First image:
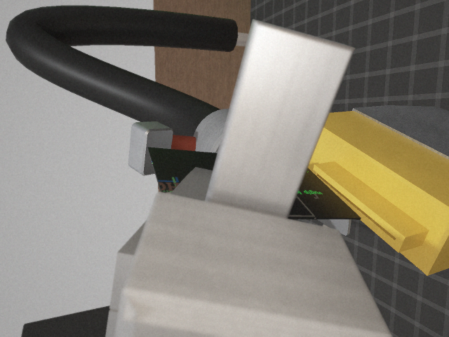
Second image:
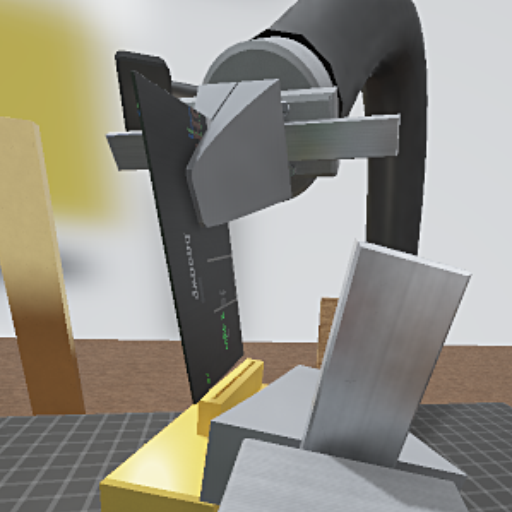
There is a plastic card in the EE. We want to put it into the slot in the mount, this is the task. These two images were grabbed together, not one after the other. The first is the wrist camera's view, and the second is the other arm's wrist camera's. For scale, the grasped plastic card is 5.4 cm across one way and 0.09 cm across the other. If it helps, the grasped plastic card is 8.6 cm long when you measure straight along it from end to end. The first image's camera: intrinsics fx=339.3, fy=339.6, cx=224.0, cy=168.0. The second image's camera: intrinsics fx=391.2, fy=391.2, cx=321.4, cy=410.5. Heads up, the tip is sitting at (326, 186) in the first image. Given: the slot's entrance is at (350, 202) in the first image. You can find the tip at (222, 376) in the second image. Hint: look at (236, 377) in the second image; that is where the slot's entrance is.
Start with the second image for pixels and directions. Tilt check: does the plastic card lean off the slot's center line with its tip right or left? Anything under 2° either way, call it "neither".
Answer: Right
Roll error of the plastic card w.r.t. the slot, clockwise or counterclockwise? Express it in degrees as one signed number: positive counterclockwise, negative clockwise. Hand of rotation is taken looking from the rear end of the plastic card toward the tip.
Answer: 0
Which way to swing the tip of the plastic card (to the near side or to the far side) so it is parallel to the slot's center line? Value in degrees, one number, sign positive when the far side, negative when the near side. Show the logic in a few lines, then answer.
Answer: If it were straight, the plastic card would be seen about 71° from end-on
It's seen about 71° from end-on
Its rear end leans 71 - 71 = 0°
So: 0
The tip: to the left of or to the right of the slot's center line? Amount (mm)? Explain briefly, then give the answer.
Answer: Tip at (222, 376), slot at (236, 377)
Gap along the axis ≈ 4.2 mm
Pushed straight in, it lands at (222, 386)
Its miss has a component of 14.0 px left
Scale that way ≈ 2.51 px/mm
Offset = 14.0 / 2.51 = 5.6 mm
So: Left, 5.6 mm
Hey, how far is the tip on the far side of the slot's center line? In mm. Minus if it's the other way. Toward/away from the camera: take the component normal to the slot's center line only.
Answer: -12.5
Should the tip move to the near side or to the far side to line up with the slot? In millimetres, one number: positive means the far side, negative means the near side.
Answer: 12.5
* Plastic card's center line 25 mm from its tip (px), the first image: (284, 183)
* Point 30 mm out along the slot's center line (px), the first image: (298, 213)
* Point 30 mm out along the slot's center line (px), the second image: (242, 305)
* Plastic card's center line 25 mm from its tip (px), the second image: (213, 311)
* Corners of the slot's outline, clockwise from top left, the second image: (212, 397), (252, 362), (254, 362), (216, 398)
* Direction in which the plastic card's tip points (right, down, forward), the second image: [0.03, 0.90, 0.43]
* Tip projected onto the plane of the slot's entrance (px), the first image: (333, 184)
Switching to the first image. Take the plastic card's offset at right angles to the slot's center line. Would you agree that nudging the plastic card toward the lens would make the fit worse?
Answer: No
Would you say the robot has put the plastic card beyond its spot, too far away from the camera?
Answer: Yes
